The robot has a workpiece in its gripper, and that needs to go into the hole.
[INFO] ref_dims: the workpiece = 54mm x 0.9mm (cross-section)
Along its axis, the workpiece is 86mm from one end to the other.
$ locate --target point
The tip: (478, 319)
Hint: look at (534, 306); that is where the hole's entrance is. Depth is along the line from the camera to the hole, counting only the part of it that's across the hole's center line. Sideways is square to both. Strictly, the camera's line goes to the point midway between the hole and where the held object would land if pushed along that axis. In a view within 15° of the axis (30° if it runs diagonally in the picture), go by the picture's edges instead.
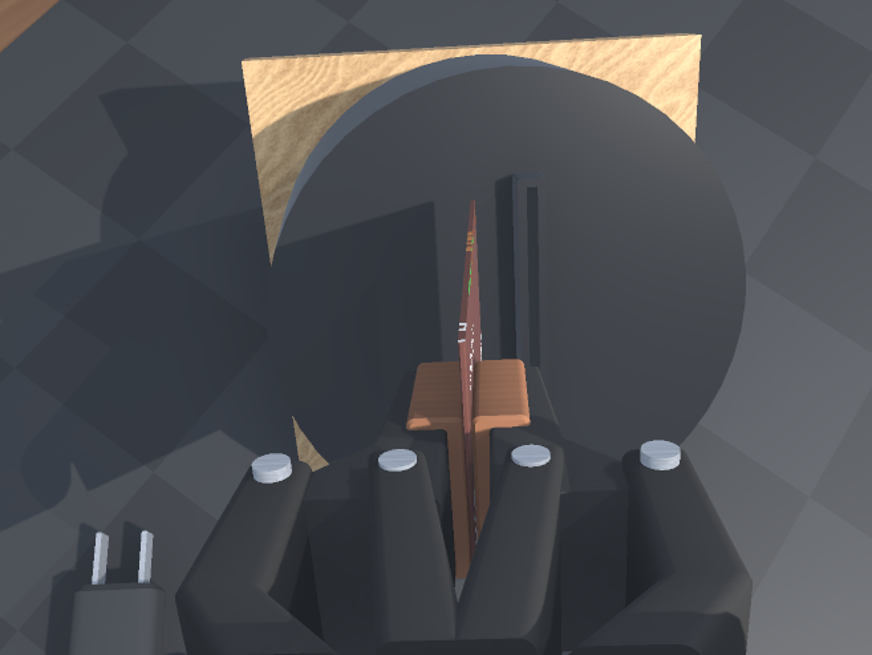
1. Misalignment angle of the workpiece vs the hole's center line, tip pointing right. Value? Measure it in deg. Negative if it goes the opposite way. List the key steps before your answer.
Tip at (478, 319)
50 mm back along its center line: (475, 415)
If it were straight, that would be at (519, 416)
The difference has a component of 38.1 px left
At about 5.77 px/mm, that's 38.1 / 5.77 = 6.6 mm
Its tail end leans asin(6.6 / 50) = 8° that way, so its tip points right
=> 8
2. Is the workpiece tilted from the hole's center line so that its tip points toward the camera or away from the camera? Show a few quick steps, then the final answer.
Tip at (478, 319)
50 mm back along its center line: (475, 415)
If it were straight, that would be at (519, 416)
The difference has a component of 20.2 px toward the camera
At about 5.14 px/mm, that's 20.2 / 5.14 = 3.9 mm
Its tail end leans asin(3.9 / 50) = 4° that way, so its tip points away from the camera
=> Away
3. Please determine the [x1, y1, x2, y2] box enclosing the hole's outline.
[526, 186, 540, 414]
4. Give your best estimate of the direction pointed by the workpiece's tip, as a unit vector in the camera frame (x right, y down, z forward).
[0.02, -0.40, 0.92]
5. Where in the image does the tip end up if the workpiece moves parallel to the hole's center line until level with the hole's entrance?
(474, 311)
